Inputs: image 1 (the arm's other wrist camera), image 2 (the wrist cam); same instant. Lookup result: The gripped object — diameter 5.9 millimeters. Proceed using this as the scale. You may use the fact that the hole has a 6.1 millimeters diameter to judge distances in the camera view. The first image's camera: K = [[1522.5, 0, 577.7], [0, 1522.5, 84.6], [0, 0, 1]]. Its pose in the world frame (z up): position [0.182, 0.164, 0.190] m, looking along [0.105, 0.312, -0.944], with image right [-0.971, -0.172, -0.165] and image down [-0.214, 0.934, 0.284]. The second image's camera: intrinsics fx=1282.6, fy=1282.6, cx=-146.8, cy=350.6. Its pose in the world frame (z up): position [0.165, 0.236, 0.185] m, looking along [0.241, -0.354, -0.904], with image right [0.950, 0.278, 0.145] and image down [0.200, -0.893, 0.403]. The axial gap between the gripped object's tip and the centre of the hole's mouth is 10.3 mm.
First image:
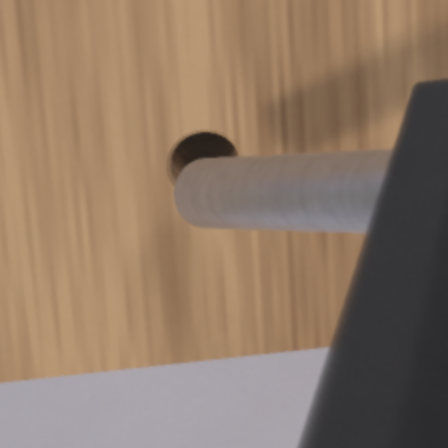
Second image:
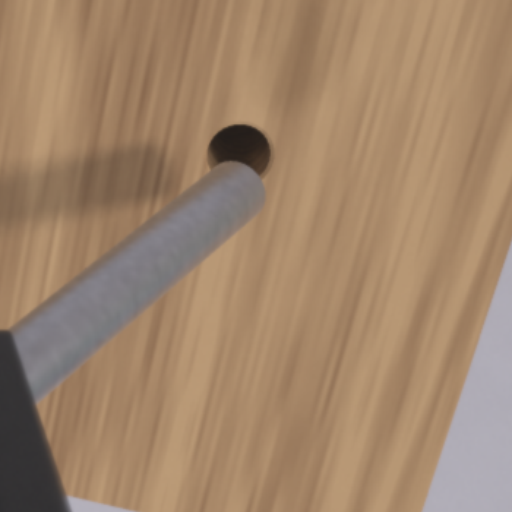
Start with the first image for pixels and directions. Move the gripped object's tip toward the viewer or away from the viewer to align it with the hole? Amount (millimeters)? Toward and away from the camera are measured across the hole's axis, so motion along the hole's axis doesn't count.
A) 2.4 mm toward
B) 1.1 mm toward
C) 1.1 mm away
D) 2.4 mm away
C

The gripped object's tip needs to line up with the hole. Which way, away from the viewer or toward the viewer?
away

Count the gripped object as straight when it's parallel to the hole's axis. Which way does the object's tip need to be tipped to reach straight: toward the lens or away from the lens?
Toward the lens, by 18°.

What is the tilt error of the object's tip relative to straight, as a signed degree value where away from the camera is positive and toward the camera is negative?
+18°

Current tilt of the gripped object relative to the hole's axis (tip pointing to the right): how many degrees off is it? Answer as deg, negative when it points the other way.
-25

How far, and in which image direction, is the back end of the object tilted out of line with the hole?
25° to the right
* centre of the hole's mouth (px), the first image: (205, 165)
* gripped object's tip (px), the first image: (207, 193)
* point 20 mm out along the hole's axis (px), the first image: (212, 249)
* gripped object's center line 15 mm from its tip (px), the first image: (292, 192)
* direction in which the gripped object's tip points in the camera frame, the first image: [-0.62, 0.06, 0.78]
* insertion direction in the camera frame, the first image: [-0.25, -0.28, 0.93]
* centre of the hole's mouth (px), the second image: (238, 155)
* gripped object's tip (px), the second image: (236, 190)
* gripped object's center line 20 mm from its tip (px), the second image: (118, 287)
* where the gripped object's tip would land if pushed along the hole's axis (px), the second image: (236, 166)
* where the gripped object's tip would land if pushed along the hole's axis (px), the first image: (203, 153)

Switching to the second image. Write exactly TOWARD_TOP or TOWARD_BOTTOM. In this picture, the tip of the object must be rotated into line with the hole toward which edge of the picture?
TOWARD_BOTTOM

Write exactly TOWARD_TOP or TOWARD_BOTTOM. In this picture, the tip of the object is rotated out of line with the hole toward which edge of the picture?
TOWARD_TOP
